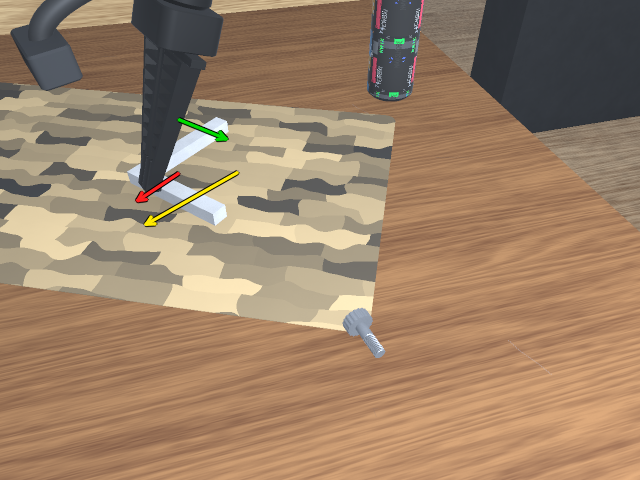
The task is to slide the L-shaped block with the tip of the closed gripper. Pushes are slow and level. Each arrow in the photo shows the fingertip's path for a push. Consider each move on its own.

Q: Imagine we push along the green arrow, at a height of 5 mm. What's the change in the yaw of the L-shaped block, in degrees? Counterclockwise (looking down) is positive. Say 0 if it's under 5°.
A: -23

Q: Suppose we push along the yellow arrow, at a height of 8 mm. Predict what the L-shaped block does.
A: It slides, and turns clockwise by about 35° (seen from above).
